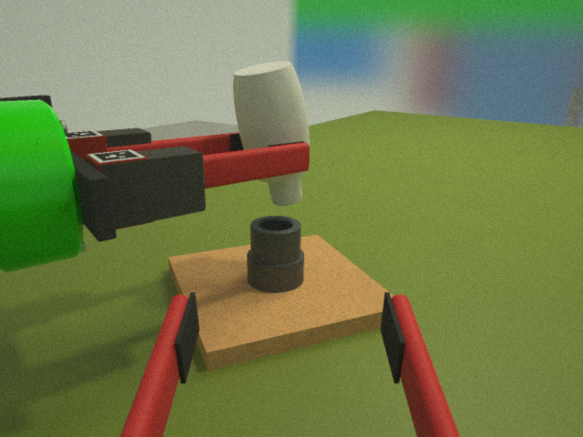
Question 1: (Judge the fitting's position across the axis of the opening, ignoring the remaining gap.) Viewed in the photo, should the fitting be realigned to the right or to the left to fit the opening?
Left
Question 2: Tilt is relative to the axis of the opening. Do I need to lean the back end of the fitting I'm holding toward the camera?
No.
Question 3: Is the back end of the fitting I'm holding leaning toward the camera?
Yes.
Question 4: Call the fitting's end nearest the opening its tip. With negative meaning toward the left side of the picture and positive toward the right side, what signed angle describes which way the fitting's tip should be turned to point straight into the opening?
-10.4°
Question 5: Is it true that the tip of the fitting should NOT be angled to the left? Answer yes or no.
no
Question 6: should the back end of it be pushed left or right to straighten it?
right
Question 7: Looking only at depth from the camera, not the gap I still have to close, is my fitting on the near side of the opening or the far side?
It's on the far side.
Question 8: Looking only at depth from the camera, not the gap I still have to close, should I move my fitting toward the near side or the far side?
Toward the near side.
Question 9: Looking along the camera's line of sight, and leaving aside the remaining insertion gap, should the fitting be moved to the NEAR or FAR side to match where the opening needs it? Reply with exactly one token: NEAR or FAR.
NEAR
